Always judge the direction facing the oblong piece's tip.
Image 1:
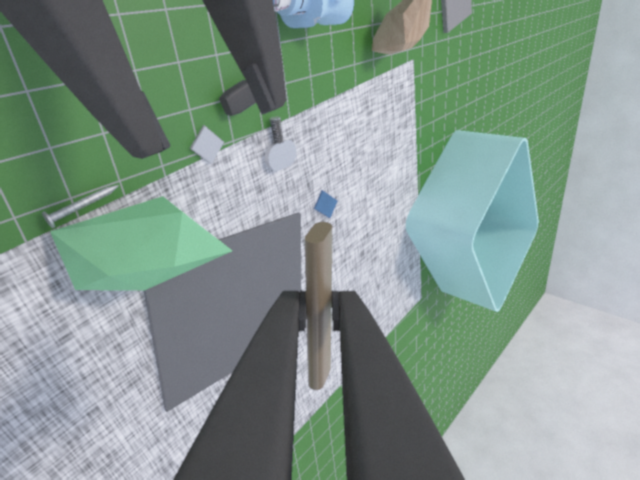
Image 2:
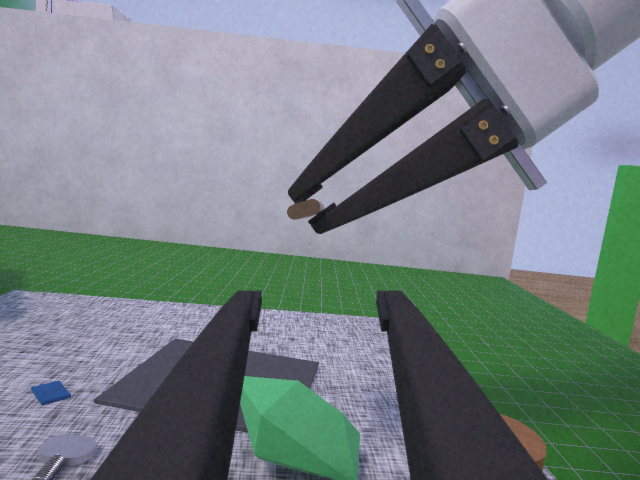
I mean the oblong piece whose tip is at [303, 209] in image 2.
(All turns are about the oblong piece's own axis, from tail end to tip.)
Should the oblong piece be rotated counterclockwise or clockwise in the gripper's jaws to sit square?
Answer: Counterclockwise
